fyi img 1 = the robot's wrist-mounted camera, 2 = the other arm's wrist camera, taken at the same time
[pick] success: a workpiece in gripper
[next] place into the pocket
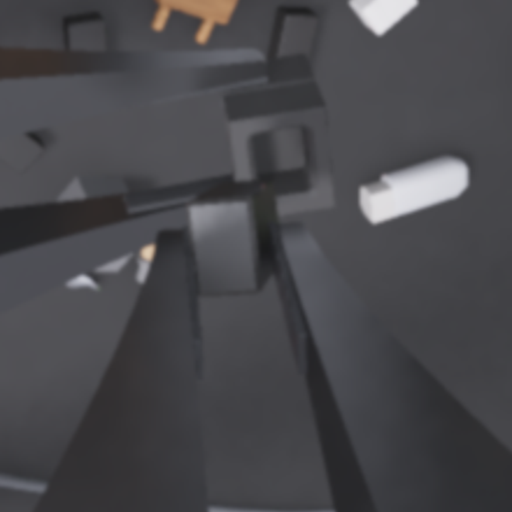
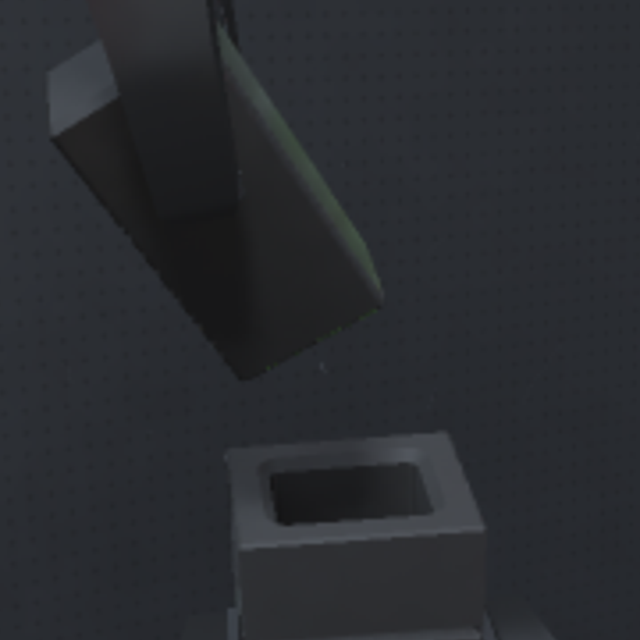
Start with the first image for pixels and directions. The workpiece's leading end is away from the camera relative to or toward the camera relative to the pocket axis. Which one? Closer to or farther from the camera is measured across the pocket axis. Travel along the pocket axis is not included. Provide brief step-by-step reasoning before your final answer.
The first image: leading end at [250, 220], pocket at [283, 166]
The second image: leading end at [306, 316], pocket at [349, 485]
Let g be the gap along the axis, d the offset away from the first image's camera, and s the offset to the right in the first image
s ≈ -9.3 mm
In the first image it looks 8.7 mm out along the axis: 0.54 g + 0.84 d + 0.03 s = 8.7
In the second image it looks 16.7 mm out along the axis: 0.86 g + 0.11 d + 0.51 s = 16.7
Solving: g = 25.7 mm, d = -5.8 mm
So: toward
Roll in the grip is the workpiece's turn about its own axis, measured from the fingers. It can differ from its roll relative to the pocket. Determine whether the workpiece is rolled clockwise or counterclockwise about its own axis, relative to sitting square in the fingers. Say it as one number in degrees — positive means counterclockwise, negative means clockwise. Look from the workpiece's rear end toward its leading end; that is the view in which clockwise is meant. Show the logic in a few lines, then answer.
Across its leading end, its midline runs from [246, 184] to [254, 257]
Square in the fingers, that would run from [248, 184] to [252, 257]
So it's rolled about 3° counterclockwise
So: +3
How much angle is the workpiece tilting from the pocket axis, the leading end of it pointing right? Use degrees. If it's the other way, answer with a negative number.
+8
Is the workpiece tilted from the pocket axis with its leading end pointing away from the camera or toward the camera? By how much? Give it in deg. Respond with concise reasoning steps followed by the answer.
Leading end at [250, 220]
30 mm back along its center line: [226, 244]
If it were straight, that would be at [271, 320]
The difference has a component of 68.8 px toward the camera
At about 4.67 px/mm, that's 68.8 / 4.67 = 14.7 mm
Its rear end leans asin(14.7 / 30) = 29° that way, so its leading end points away from the camera
So: 29° away
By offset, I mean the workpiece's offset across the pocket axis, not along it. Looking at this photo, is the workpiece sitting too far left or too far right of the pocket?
It's sitting too far left.
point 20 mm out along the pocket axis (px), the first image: [297, 217]
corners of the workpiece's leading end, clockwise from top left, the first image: [223, 186], [270, 182], [278, 255], [231, 258]
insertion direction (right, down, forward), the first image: [0.00, -0.46, 0.89]
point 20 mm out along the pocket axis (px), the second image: [345, 323]
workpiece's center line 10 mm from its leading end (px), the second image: [256, 246]
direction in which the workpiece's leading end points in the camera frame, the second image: [0.53, 0.64, 0.56]
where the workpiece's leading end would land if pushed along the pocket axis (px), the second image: [314, 535]
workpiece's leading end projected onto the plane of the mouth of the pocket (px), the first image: [236, 153]
